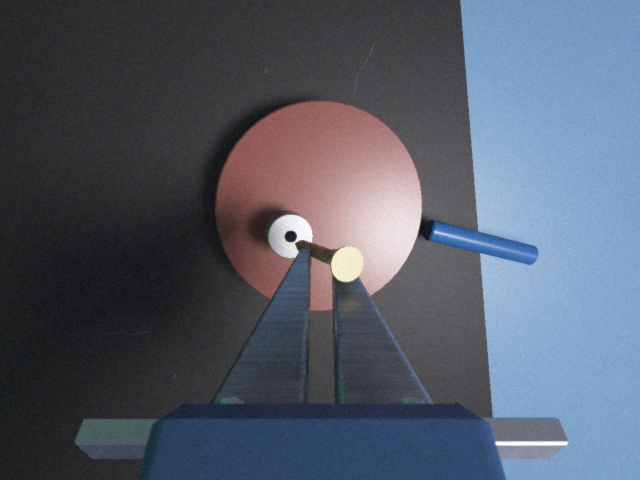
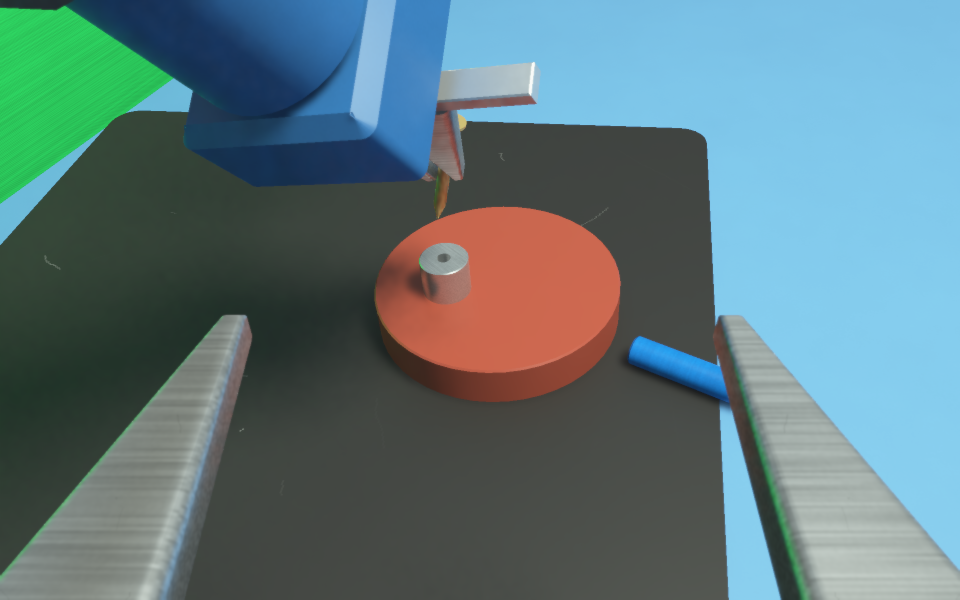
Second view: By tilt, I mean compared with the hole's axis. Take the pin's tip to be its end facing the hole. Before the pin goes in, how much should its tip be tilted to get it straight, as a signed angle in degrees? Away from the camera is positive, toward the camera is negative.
-4°
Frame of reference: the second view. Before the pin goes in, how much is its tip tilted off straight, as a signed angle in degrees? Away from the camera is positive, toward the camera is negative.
+4°
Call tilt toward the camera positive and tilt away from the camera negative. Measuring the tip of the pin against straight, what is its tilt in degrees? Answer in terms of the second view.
-4°
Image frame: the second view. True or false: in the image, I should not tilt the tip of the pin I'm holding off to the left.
True
